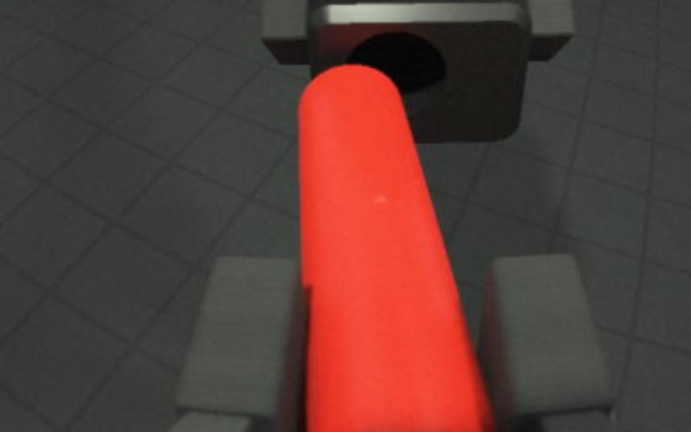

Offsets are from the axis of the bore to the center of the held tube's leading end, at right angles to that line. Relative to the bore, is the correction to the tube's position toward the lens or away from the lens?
Toward the lens
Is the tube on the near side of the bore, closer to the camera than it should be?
No
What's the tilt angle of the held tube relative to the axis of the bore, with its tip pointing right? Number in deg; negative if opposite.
-7
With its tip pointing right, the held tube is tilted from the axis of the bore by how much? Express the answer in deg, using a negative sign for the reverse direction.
-7
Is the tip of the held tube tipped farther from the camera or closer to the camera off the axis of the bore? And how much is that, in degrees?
Farther, 7°
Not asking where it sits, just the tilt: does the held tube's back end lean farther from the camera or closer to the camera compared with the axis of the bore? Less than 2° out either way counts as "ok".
Closer
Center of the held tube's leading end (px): x=350, y=111
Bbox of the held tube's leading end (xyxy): [298, 65, 401, 154]
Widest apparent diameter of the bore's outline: 103 px
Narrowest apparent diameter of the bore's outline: 85 px
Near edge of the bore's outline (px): x=397, y=31
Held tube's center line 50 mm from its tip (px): x=385, y=338
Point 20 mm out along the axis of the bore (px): x=396, y=151
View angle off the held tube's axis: 31°
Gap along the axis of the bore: 4.4 mm
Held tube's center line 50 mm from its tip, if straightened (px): x=329, y=368
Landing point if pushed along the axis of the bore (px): x=351, y=96
